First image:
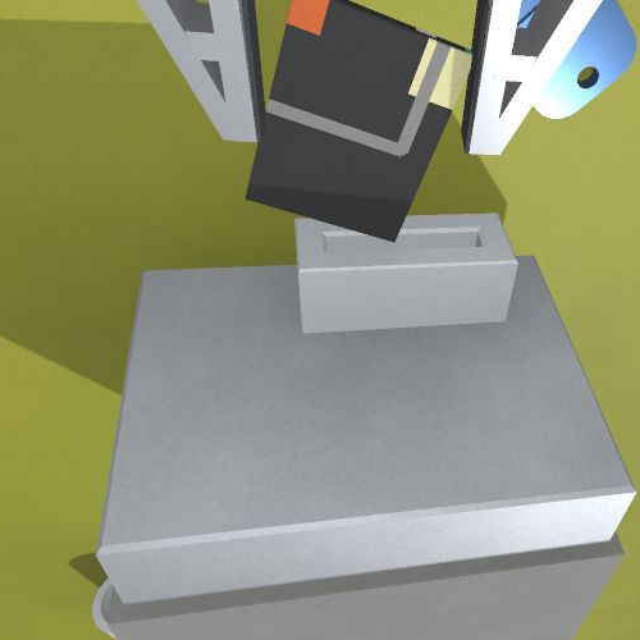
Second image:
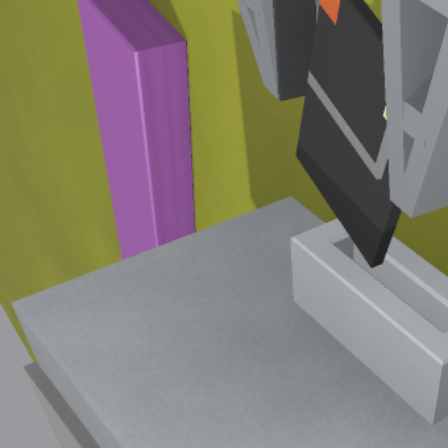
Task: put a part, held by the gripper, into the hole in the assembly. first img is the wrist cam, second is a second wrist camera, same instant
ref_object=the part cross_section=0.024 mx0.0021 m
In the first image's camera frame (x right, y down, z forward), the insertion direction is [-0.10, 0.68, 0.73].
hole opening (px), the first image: (405, 239)
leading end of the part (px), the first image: (322, 218)
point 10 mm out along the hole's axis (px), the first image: (409, 187)
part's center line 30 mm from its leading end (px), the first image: (384, 34)
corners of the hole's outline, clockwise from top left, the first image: (325, 233), (478, 228), (483, 244), (327, 250)
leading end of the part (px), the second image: (337, 209)
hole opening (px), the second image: (396, 277)
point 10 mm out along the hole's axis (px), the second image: (400, 223)
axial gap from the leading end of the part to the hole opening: 5.2 mm
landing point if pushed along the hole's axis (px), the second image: (337, 236)
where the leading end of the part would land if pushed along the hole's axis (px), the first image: (323, 244)
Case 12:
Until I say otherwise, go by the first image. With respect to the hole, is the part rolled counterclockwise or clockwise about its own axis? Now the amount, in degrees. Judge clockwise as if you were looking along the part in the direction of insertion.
clockwise, 7°
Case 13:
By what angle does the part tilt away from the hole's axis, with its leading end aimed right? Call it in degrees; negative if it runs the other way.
-17
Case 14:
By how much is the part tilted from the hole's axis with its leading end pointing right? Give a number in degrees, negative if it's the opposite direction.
-17
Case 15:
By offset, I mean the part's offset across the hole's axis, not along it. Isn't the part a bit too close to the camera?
Yes
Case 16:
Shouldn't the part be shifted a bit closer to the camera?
No
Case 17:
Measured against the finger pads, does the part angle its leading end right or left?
left
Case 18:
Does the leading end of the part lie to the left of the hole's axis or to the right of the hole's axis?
left
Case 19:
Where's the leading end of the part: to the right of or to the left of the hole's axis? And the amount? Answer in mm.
left, 13.5 mm
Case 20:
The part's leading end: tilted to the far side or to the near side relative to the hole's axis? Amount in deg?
near side, 1°
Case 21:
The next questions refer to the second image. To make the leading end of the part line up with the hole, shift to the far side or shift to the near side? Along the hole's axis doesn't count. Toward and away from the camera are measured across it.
near side
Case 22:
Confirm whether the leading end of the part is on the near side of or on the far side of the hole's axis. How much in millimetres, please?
far side, 9.8 mm
